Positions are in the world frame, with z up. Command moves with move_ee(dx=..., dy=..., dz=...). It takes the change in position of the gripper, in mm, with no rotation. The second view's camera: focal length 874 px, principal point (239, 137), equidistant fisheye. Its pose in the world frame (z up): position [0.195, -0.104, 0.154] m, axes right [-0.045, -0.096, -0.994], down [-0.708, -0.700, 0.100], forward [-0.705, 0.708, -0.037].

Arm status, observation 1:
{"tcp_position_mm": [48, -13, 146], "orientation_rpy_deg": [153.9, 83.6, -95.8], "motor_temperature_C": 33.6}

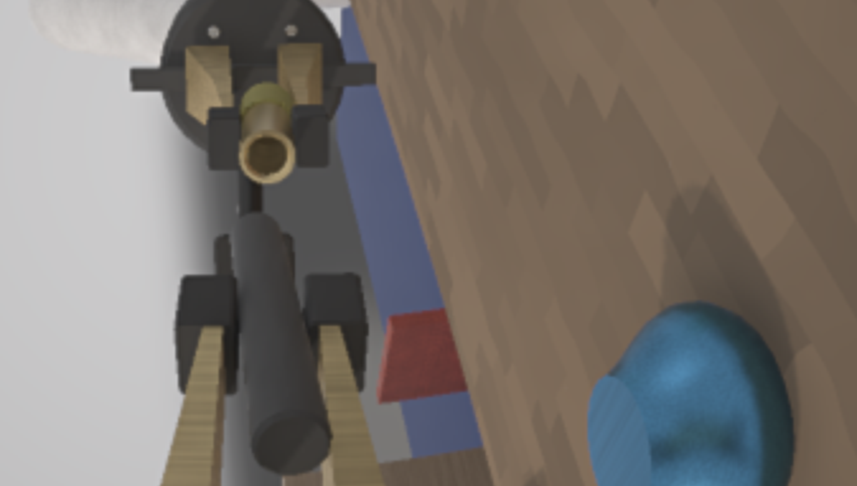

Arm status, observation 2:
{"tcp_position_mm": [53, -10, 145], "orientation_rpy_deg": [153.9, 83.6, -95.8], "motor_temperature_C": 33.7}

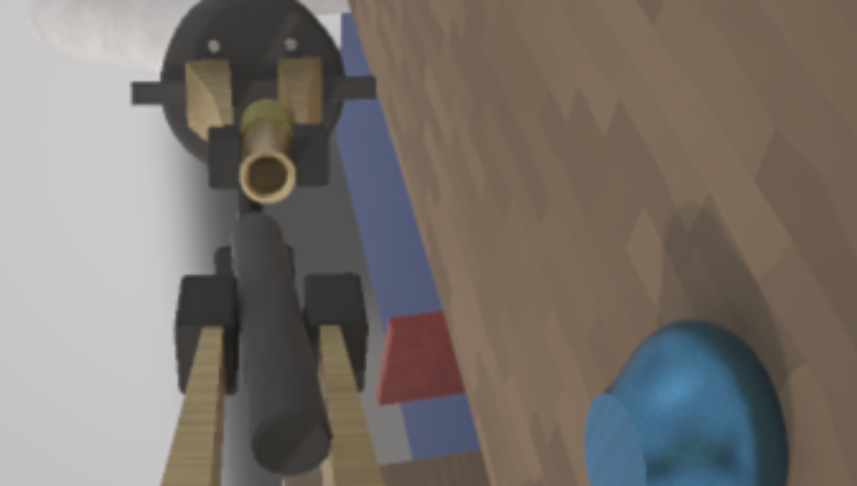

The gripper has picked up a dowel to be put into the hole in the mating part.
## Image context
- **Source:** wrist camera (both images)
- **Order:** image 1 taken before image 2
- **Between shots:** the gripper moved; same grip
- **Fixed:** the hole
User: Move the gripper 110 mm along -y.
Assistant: move_ee(dx=0, dy=-110, dz=0)
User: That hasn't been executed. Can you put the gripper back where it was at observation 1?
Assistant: move_ee(dx=-5, dy=-3, dz=1)
